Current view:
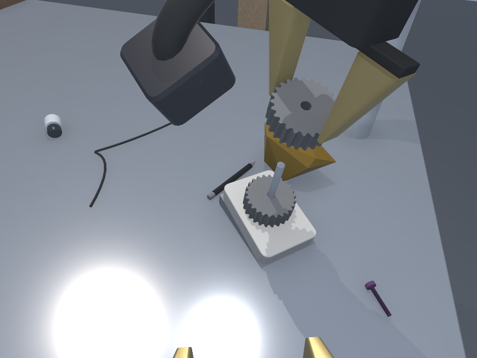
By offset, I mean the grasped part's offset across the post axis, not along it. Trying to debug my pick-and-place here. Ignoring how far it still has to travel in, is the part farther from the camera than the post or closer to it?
Farther

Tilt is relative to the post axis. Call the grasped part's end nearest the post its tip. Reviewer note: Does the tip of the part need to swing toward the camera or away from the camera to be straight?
The tip needs to swing 12° toward the camera.

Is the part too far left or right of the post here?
right

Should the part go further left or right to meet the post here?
left

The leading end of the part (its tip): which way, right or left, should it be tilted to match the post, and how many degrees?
Right, 4°
